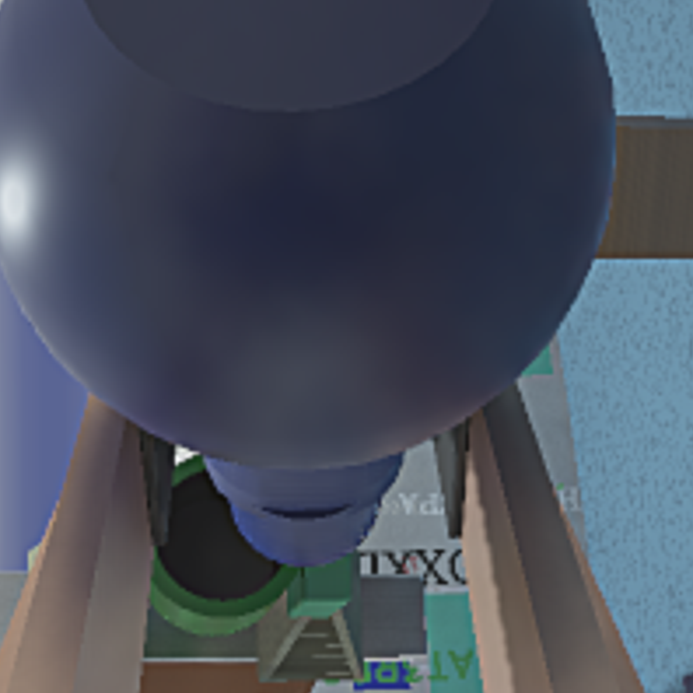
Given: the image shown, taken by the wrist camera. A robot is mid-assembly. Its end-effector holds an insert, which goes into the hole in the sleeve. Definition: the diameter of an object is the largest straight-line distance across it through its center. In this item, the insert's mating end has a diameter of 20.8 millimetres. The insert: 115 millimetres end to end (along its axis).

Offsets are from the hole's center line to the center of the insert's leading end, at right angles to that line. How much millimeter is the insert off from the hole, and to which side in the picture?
10.1 mm to the right
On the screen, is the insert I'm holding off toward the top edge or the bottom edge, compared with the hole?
top
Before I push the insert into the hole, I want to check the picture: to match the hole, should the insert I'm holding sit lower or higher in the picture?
lower
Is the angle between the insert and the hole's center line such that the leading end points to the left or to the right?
Right
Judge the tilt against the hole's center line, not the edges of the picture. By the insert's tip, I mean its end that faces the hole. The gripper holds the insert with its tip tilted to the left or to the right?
The tip is tilted to the right.
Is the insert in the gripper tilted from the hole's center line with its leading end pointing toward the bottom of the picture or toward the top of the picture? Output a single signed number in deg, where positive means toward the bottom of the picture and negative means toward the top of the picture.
3
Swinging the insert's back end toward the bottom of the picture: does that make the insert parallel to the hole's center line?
Yes
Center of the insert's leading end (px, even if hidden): (306, 494)
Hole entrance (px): (222, 533)
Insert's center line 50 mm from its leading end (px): (302, 367)
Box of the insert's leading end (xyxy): [234, 426, 377, 564]
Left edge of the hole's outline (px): (153, 532)
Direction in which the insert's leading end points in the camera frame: [0.03, 0.37, 0.93]
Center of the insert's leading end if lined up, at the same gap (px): (231, 503)
